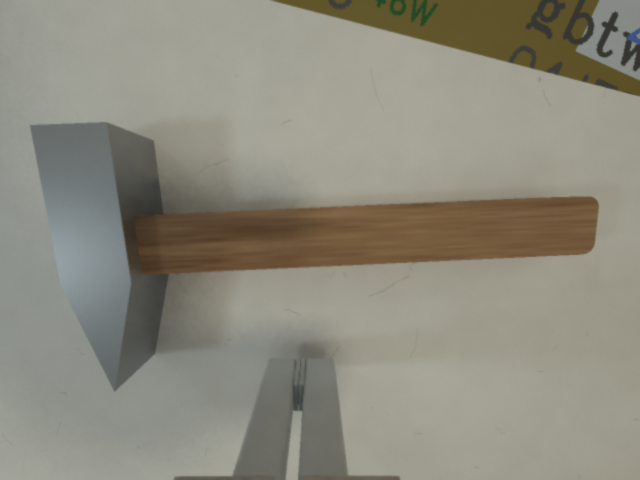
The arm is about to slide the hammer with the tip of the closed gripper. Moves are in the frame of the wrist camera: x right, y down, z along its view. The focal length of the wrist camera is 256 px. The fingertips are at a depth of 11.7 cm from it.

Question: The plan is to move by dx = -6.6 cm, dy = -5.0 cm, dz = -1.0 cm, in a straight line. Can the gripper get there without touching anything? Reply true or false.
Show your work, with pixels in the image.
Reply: Path of the gripper's tip: [301, 369] to [142, 261]
Height above the table: 1.0 cm to 1.2 cm
After 6.1 cm, a finger hits the hammer at [151, 282].
Answer: false
